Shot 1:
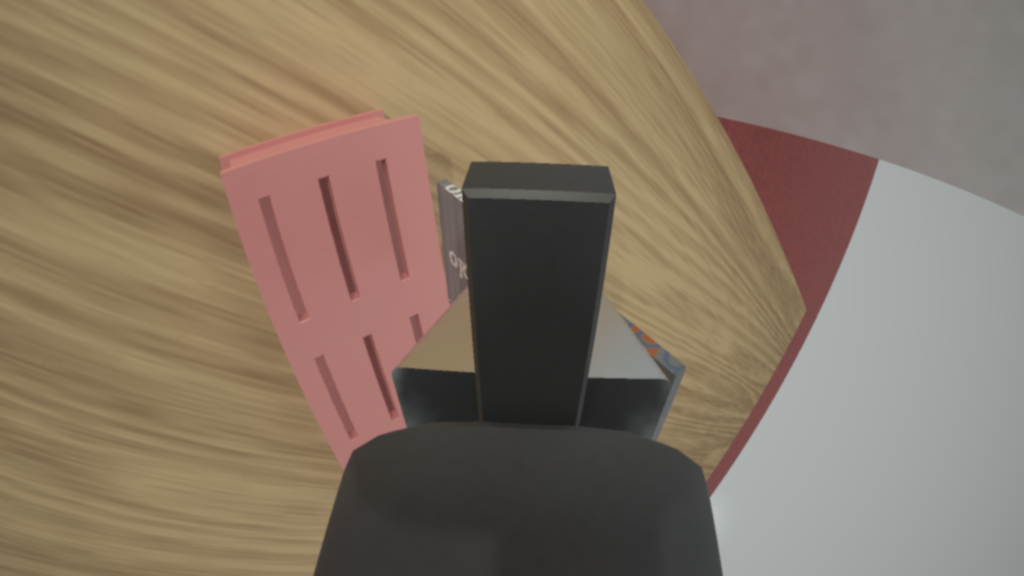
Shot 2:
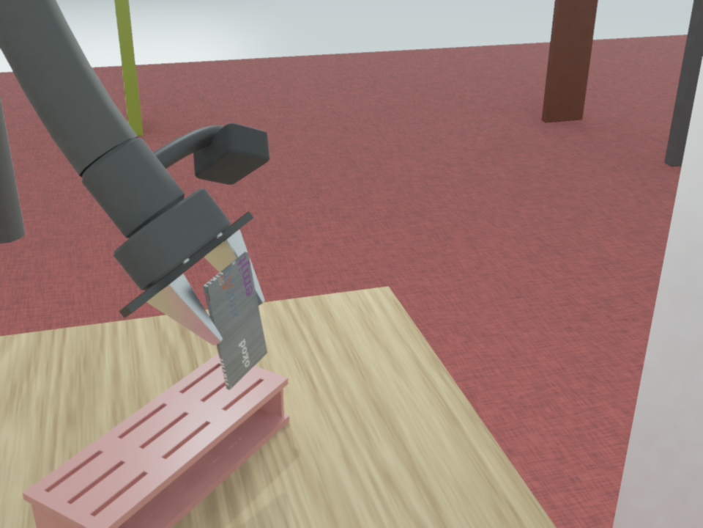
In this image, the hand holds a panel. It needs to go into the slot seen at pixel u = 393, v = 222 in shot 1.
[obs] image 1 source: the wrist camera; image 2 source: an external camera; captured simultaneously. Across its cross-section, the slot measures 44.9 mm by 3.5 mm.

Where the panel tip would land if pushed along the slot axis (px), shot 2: (249, 399)
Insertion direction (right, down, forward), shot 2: [-0.01, 0.90, 0.44]
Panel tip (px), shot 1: (446, 245)
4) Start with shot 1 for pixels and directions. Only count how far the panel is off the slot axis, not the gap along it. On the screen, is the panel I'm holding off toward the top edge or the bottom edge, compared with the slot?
bottom
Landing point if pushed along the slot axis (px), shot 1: (414, 223)
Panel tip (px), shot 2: (247, 370)
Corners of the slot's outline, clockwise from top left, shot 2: (221, 409), (260, 378), (263, 379), (225, 410)
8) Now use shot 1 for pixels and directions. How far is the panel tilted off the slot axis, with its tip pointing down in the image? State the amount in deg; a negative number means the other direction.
-9
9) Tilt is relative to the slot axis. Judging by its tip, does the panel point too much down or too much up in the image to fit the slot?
up
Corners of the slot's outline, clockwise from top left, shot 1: (376, 161), (386, 159), (410, 277), (401, 281)
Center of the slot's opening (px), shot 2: (243, 394)
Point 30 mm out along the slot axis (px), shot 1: (431, 250)
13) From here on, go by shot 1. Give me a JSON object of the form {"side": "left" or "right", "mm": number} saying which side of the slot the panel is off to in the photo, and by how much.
{"side": "right", "mm": 7.7}
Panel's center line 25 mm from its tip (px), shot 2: (241, 342)
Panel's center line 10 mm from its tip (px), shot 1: (462, 260)
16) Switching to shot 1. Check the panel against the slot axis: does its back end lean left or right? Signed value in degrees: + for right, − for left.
-1
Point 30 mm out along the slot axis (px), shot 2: (241, 358)
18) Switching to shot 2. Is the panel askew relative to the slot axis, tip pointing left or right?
Right
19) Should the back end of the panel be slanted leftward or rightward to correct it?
It should be slanted rightward.
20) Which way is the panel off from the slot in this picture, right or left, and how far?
Right, 3.9 mm
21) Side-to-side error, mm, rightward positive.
3.9 mm
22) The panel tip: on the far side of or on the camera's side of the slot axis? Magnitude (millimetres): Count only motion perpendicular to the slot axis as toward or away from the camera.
7.0 mm to the camera's side
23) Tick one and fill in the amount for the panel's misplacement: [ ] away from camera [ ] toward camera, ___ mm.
Toward camera, 7.0 mm
